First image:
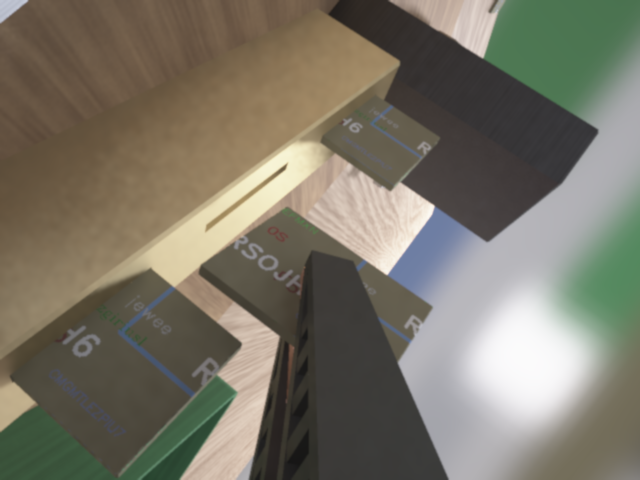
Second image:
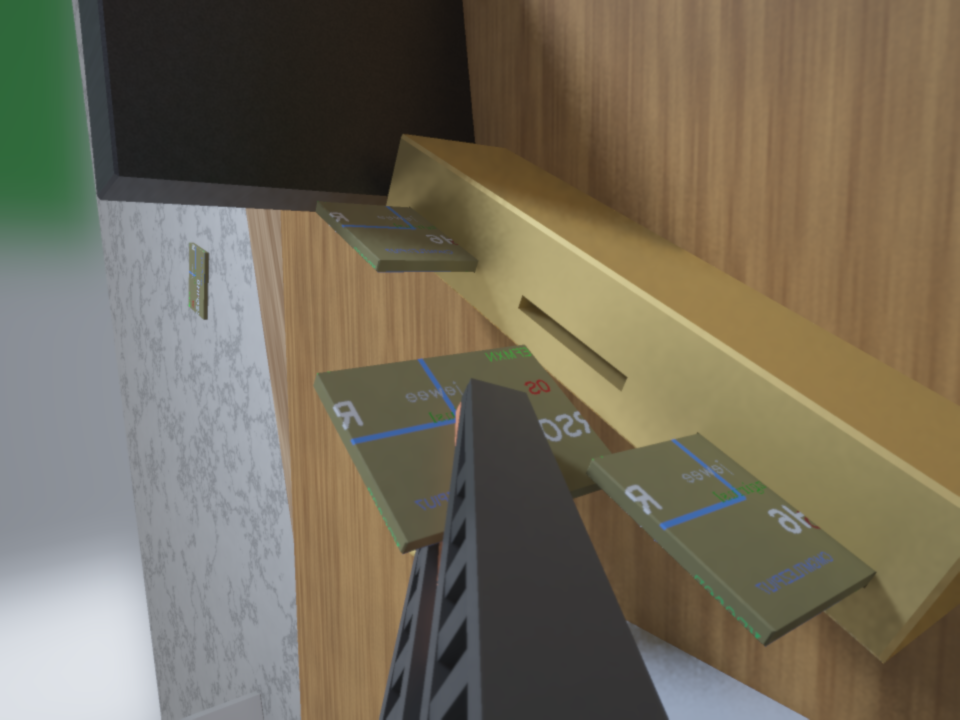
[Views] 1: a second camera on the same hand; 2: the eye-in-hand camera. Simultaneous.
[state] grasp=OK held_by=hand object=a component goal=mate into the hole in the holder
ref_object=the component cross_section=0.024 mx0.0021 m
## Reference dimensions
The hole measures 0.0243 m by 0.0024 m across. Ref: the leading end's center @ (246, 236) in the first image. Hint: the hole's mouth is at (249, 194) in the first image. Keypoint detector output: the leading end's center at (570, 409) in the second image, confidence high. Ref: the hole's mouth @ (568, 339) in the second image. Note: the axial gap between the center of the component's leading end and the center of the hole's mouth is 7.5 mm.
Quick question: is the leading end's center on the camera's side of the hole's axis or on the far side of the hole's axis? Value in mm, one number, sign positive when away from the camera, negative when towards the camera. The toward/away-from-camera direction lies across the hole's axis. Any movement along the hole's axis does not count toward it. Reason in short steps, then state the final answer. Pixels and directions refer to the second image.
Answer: The second image: leading end at (570, 409), hole at (568, 339)
The first image: leading end at (246, 236), hole at (249, 194)
Let g be the gap along the axis, d the offset away from the second image's camera, and s the offset downward in the second image
s ≈ 9.8 mm
In the second image it looks 0.5 mm out along the axis: 0.71 g + 0.7 d - 0.05 s = 0.5
In the first image it looks 5.9 mm across the axis (down is positive): -1.0 d - 0.03 s = 5.9
Solving: g = 7.5 mm, d = -6.2 mm
Final answer: -6.2

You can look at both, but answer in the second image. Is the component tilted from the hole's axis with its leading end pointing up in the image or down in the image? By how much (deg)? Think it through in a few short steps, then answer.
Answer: Leading end at (570, 409)
30 mm back along its center line: (371, 453)
If it were straight, that would be at (373, 443)
The difference has a component of 10.3 px down in the image
At about 9.22 px/mm, that's 10.3 / 9.22 = 1.1 mm
Its rear end leans asin(1.1 / 30) = 2° that way, so its leading end points up in the image
Final answer: 2° up

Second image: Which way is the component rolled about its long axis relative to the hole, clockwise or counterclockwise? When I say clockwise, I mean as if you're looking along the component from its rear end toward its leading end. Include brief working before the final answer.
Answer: Across its leading end, its midline runs from (523, 349) to (624, 478)
Matched to the hole, that would run from (518, 362) to (632, 464)
So it's rolled about 11° clockwise
Final answer: Clockwise

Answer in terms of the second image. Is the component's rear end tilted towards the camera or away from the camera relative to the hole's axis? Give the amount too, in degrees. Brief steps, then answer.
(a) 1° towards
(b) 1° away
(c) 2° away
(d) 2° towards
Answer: Leading end at (570, 409)
30 mm back along its center line: (371, 453)
If it were straight, that would be at (373, 443)
The difference has a component of 4.0 px away from the camera
At about 4.41 px/mm, that's 4.0 / 4.41 = 0.9 mm
Its rear end leans asin(0.9 / 30) = 2° that way, so its leading end points towards the camera
Final answer: c
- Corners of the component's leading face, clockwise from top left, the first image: (199, 264), (286, 205), (283, 214), (197, 273)
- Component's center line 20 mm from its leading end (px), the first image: (342, 305)
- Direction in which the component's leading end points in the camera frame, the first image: [-0.80, -0.56, 0.22]
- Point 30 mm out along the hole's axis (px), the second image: (393, 354)
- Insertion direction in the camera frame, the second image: [0.79, -0.08, 0.61]
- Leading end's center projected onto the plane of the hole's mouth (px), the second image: (608, 402)
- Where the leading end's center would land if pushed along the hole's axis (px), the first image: (213, 210)

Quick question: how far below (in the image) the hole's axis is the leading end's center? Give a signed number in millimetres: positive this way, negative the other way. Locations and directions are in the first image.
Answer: 6.3

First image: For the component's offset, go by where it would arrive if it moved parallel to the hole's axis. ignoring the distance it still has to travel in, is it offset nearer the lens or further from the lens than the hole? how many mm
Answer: nearer the lens, 9.7 mm

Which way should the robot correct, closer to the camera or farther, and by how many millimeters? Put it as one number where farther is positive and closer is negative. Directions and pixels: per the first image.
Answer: +9.7 mm
